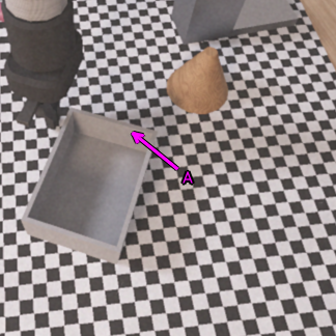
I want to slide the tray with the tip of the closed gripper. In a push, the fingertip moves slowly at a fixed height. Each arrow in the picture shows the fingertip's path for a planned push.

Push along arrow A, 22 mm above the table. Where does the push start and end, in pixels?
From [176, 168] to [133, 133]

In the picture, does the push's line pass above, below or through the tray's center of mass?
Above it

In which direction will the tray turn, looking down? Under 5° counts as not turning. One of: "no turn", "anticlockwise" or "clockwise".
anticlockwise
